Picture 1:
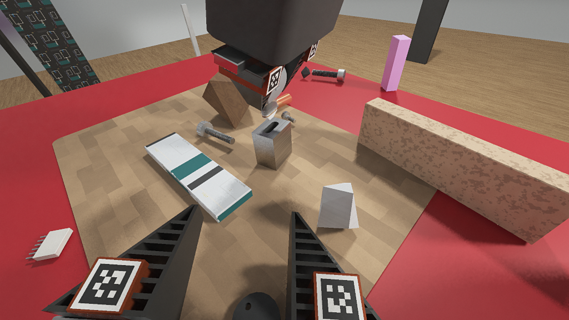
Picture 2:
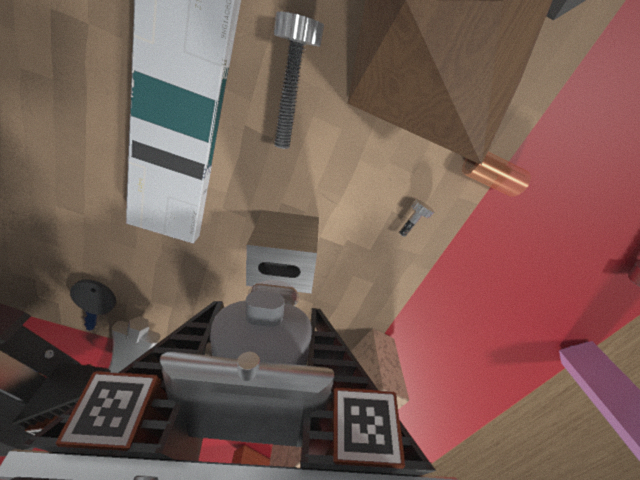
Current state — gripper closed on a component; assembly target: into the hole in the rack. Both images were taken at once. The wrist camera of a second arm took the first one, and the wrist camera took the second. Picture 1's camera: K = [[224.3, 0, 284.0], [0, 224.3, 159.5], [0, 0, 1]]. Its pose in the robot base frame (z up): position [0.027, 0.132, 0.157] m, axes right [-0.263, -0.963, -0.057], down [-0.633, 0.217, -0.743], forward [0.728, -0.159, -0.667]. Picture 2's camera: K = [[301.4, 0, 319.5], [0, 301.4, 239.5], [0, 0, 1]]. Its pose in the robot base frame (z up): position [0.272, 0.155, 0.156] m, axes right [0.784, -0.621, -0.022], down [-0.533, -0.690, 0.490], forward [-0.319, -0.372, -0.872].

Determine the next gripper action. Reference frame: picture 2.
It's lined up and straight, so push it straight in.

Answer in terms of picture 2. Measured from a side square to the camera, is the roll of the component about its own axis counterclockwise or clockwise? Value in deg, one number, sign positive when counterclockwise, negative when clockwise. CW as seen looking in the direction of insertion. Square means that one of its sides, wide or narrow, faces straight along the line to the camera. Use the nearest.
7

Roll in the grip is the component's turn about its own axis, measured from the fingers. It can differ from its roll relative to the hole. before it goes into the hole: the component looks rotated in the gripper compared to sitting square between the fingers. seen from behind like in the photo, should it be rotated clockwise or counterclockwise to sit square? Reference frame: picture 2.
counterclockwise

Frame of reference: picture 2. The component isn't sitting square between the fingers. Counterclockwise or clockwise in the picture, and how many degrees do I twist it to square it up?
Counterclockwise, 3°
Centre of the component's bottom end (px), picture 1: [270, 118]
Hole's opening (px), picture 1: [271, 127]
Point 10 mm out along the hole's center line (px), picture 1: [270, 117]
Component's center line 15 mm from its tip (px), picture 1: [268, 103]
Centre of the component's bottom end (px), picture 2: [276, 282]
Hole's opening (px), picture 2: [279, 270]
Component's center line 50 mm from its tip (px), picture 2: [252, 384]
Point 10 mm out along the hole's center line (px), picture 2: [276, 283]
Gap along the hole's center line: 10 mm
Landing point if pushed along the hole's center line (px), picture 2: [279, 270]
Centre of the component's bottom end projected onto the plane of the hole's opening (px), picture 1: [271, 127]
